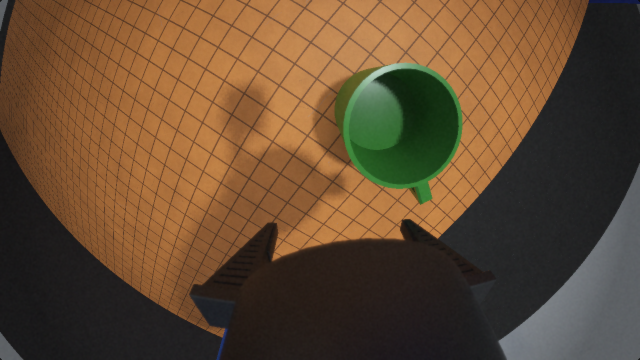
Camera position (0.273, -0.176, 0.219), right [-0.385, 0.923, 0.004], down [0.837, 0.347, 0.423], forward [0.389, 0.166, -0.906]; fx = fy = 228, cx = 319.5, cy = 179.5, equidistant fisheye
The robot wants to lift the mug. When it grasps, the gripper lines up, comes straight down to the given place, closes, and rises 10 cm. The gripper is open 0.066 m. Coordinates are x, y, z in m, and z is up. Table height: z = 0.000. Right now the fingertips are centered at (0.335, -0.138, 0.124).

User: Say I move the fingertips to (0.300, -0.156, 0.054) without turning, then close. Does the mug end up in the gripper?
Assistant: Yes

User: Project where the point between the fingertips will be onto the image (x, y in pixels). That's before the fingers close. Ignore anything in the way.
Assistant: (330, 125)

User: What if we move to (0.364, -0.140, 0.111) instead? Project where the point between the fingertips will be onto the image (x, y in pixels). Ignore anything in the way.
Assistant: (316, 248)

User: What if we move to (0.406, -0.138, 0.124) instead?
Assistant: (296, 299)

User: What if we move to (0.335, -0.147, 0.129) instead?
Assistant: (325, 227)

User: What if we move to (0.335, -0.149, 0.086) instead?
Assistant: (320, 187)

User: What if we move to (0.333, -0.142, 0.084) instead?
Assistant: (330, 187)

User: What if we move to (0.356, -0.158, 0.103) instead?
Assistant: (295, 222)

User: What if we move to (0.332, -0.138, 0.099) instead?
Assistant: (339, 199)

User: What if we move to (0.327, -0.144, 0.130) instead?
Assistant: (337, 219)
